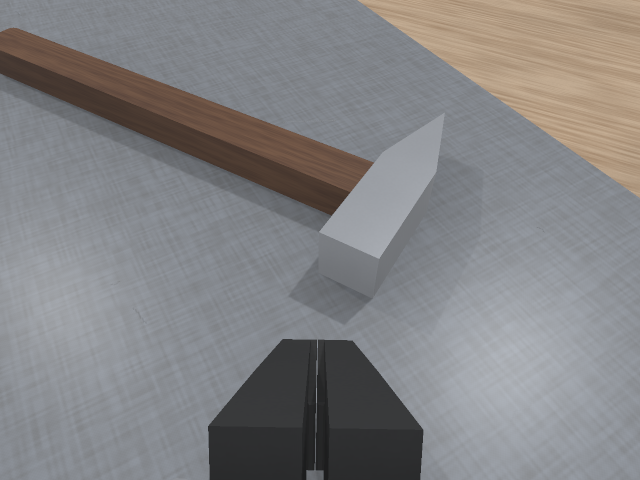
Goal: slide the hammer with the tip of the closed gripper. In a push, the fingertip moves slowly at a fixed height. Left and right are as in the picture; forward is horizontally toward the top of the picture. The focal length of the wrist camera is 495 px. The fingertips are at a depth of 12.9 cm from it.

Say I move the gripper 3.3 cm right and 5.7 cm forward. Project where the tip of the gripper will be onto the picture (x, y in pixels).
(415, 211)

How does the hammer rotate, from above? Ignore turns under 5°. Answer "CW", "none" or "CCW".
CCW

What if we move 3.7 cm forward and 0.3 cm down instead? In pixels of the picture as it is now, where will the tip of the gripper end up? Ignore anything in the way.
(317, 261)

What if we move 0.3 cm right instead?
(327, 366)
